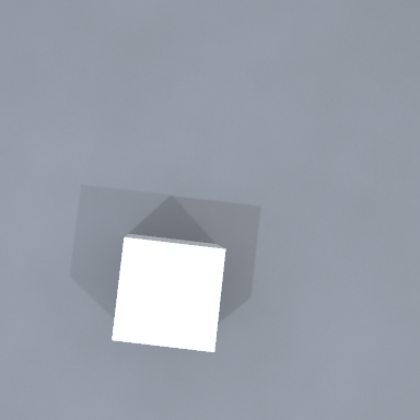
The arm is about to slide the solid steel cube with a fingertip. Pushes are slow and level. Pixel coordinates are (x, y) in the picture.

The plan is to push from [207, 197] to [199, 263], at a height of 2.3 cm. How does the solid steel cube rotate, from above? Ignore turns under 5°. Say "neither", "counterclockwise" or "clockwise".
clockwise

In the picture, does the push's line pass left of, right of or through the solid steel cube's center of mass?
Right of it
